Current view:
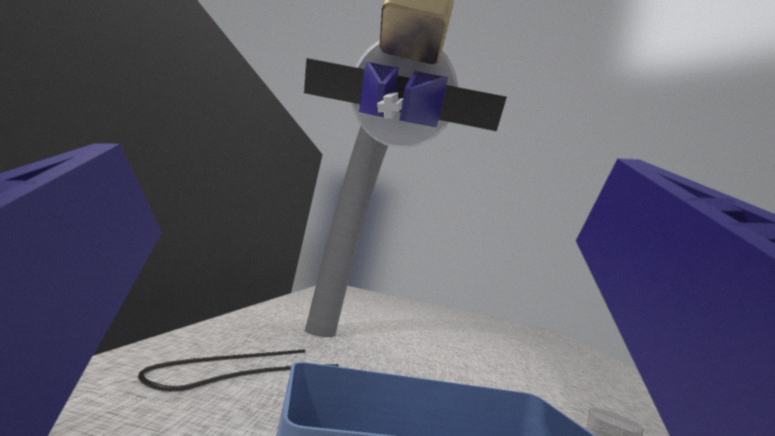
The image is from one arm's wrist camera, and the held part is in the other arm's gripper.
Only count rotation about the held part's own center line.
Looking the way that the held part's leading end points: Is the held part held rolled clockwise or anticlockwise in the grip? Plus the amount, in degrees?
12° clockwise
